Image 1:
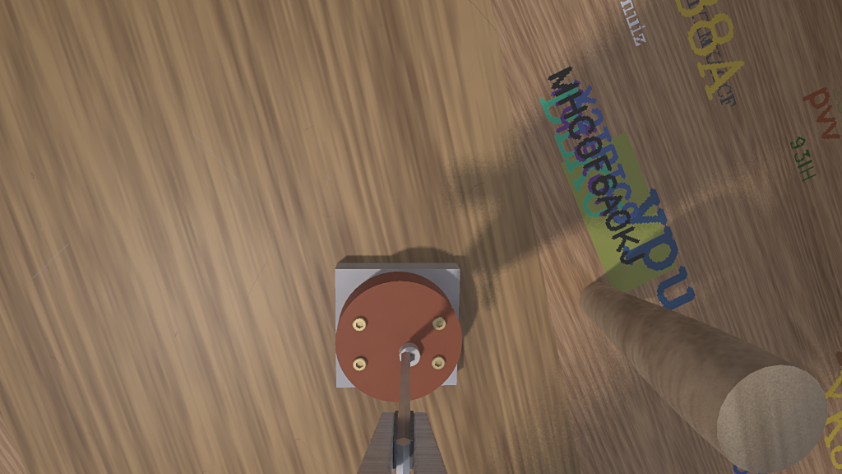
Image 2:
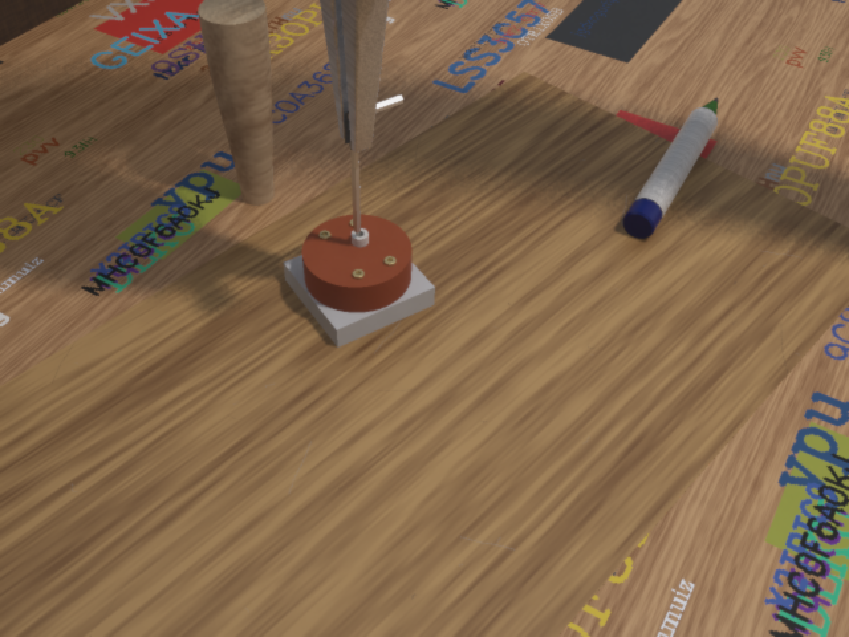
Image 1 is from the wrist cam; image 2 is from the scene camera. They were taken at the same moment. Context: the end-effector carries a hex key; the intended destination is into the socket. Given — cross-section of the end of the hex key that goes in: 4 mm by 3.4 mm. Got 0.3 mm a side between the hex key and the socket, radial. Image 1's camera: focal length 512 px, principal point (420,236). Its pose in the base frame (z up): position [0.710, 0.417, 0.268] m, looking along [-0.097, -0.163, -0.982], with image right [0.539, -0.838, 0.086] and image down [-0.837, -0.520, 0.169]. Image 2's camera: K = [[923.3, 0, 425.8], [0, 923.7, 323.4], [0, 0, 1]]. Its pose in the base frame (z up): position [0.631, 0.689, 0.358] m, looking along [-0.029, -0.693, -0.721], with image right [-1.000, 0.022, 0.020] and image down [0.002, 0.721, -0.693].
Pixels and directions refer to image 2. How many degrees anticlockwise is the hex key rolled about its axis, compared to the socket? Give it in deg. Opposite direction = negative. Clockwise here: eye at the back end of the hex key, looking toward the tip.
0.0
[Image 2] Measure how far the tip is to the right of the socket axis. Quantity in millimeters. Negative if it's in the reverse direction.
-1.2
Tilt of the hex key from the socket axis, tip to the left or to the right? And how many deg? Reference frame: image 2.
left, 0.6°
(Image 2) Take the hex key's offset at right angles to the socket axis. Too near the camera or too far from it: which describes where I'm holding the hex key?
Too near the camera.
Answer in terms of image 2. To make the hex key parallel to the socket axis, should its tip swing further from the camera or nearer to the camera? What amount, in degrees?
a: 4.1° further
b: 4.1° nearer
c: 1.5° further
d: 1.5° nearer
b
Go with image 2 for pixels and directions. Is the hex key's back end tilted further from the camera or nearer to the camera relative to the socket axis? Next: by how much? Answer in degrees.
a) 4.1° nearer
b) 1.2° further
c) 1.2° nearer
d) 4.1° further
a
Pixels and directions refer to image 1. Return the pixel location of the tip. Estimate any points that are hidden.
(405,355)
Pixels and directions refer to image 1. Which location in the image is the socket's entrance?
(409,356)
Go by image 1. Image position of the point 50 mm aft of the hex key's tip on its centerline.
(404,421)
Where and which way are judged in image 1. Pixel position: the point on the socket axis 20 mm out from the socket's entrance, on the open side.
(413,379)
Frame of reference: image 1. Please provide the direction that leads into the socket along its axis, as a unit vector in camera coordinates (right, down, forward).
[-0.09, -0.17, 0.98]
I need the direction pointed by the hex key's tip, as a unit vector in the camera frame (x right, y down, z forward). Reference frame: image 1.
[-0.02, -0.14, 0.99]
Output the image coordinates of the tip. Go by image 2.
(357,230)
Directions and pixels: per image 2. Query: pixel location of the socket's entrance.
(359,233)
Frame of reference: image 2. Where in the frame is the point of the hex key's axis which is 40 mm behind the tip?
(355,162)
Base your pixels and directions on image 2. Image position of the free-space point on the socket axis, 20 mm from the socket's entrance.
(358,199)
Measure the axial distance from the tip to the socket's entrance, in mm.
4.5 mm
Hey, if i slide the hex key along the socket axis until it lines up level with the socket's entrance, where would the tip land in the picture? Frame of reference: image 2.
(357,237)
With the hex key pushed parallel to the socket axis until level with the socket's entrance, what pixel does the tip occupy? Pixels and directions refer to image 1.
(405,351)
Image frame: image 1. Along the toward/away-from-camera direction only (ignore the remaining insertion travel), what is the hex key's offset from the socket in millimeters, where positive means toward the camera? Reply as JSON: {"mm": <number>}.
{"mm": 2.6}
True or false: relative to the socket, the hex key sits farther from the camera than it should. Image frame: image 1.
False
